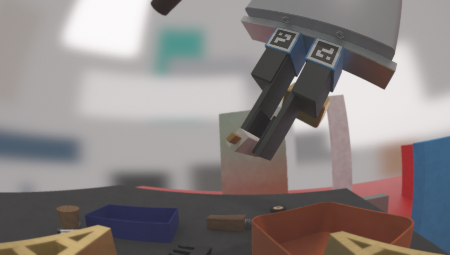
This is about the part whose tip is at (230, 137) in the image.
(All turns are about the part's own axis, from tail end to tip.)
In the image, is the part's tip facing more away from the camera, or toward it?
toward
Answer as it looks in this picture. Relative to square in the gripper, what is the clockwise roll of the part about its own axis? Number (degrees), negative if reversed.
15
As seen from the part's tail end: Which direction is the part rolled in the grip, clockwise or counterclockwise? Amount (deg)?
counterclockwise, 15°
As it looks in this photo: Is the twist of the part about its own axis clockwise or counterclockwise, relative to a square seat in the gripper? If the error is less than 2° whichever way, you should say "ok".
clockwise
